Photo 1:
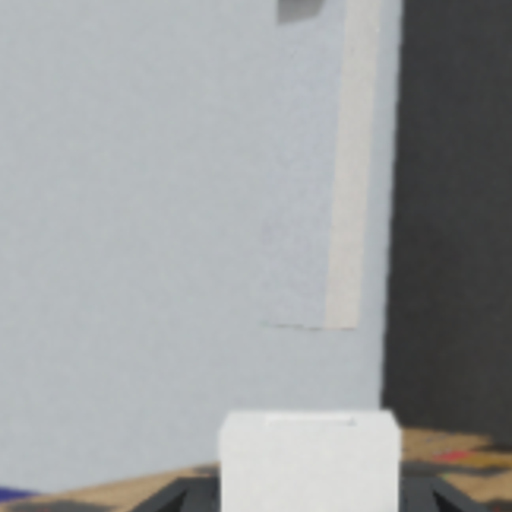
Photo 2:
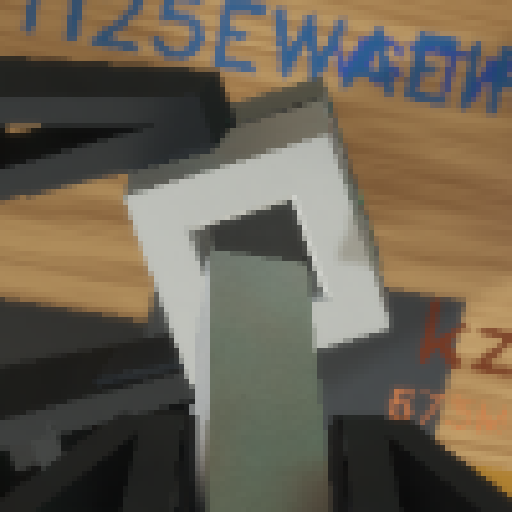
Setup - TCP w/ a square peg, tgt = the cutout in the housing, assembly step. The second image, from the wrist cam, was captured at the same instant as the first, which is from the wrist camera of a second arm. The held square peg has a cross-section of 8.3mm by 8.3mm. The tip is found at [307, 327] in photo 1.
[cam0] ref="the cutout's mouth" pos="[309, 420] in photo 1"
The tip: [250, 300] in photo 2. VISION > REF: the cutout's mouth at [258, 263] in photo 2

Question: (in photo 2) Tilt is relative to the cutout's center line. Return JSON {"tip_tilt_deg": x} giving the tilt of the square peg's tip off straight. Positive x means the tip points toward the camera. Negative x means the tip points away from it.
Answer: {"tip_tilt_deg": 4}
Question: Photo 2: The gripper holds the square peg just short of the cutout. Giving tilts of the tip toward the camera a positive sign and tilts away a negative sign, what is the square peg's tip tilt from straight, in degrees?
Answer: +4°
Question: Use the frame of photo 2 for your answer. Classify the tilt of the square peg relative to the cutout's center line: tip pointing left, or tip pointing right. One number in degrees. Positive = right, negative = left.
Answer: -1
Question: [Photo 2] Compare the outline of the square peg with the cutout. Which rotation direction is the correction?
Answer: Counterclockwise
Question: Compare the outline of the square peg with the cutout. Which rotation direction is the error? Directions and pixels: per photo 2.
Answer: Clockwise
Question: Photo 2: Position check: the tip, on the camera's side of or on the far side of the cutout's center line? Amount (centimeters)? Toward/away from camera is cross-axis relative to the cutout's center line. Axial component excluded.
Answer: 0.00 cm
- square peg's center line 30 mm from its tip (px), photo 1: [326, 51]
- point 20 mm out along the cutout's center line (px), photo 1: [309, 240]
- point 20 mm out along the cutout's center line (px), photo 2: [257, 339]
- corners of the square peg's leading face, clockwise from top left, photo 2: [210, 247], [307, 262], [290, 351], [194, 337]
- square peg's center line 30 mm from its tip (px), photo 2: [256, 457]
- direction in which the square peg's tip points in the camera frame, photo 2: [-0.06, -0.39, 0.92]
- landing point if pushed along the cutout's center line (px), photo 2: [251, 262]
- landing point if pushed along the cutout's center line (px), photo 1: [307, 420]
